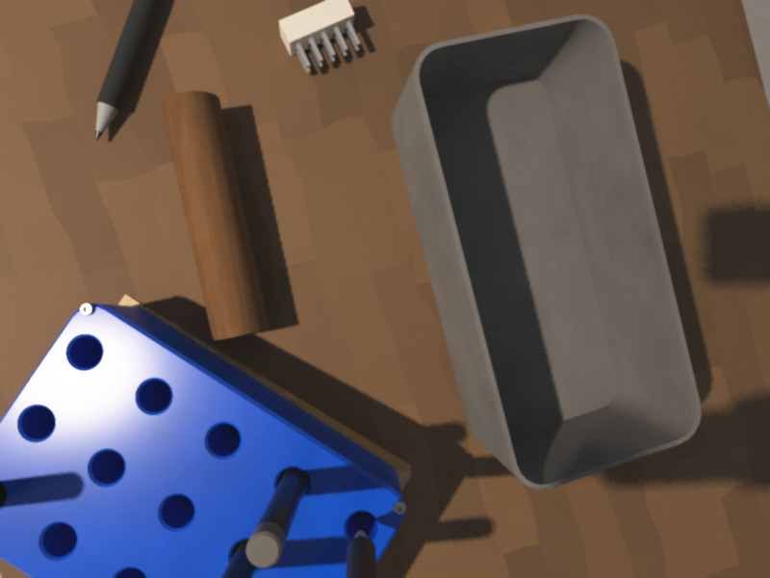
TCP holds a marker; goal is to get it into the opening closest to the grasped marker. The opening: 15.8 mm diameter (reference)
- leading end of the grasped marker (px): (360, 529)
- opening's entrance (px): (362, 528)
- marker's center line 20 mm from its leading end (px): (361, 551)
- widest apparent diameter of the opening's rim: 34 px
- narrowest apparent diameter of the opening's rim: 32 px
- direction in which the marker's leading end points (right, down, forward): [-0.06, 0.02, 1.00]
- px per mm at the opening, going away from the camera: 2.1
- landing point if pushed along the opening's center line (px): (360, 521)
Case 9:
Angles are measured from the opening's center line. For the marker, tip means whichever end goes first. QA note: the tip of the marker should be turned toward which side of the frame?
Right
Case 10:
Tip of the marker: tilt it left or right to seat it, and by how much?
Right by 2°
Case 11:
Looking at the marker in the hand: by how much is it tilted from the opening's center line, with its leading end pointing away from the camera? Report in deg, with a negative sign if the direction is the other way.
-2
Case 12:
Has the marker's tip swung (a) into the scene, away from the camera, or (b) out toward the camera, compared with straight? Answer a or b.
b
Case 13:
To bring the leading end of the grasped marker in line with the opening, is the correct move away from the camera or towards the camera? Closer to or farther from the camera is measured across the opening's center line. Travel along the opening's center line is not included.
away
